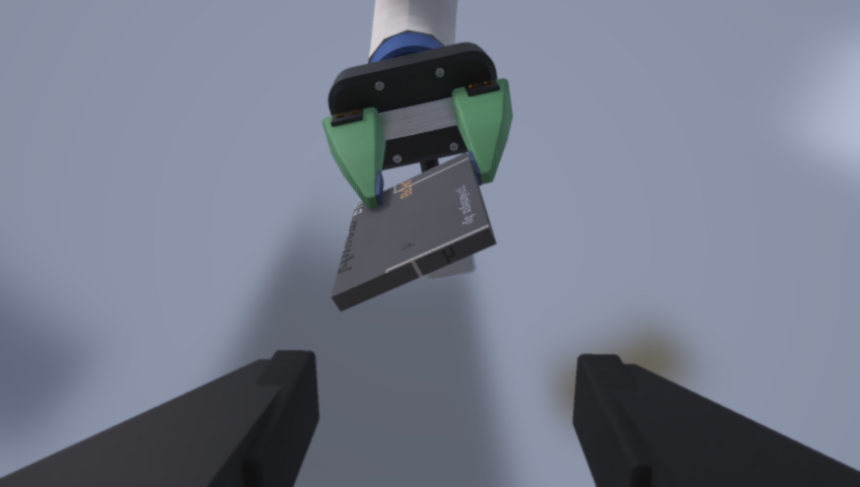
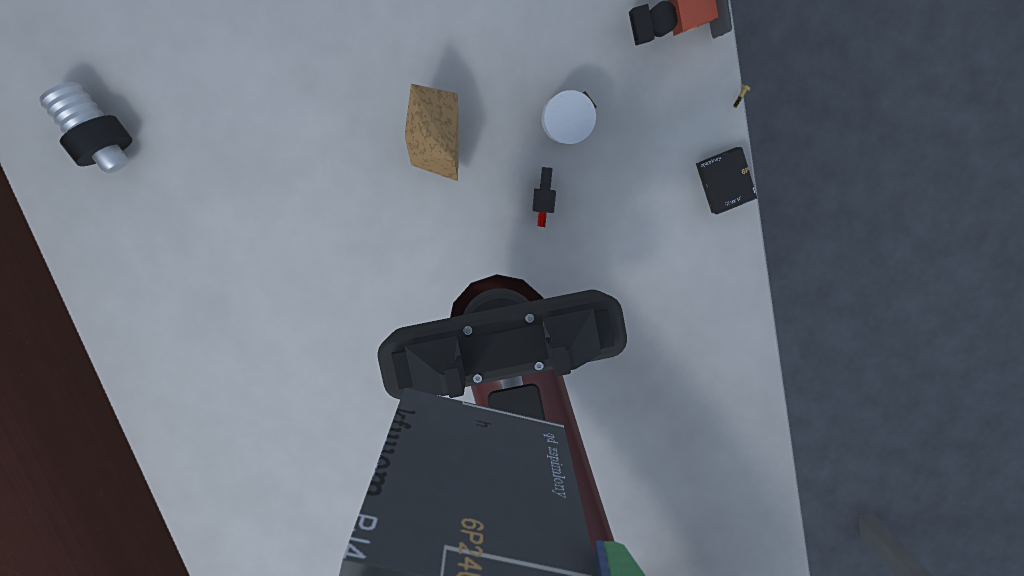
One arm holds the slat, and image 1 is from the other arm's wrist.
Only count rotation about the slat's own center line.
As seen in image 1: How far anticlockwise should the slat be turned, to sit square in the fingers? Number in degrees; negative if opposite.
-14
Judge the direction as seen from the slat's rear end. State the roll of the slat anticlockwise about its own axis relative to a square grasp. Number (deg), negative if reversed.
-14
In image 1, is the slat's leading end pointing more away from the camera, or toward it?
Toward
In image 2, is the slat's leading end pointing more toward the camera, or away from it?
Away
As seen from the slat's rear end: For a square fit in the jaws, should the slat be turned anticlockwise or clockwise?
Anticlockwise
